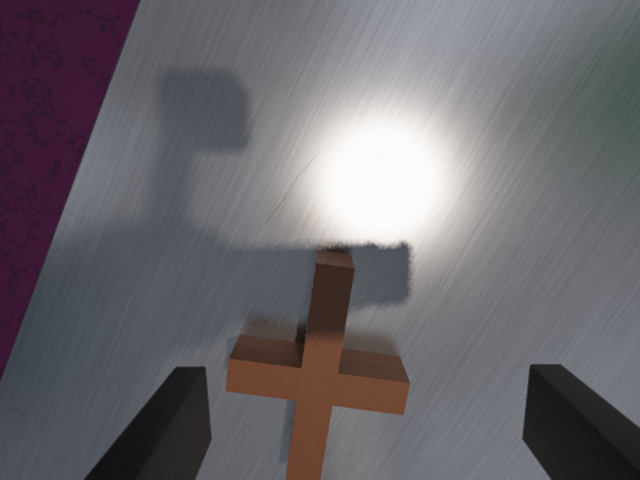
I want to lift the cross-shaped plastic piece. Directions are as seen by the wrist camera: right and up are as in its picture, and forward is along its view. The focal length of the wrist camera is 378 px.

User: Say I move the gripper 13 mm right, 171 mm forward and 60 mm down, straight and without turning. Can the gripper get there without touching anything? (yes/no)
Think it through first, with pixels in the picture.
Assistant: Path of the gripper's tip: (366, 403) to (355, 384)
Height above the table: 149 mm to -7 mm
After 136 mm, a finger hits the cross-shaped plastic piece at (285, 370).
Answer: no
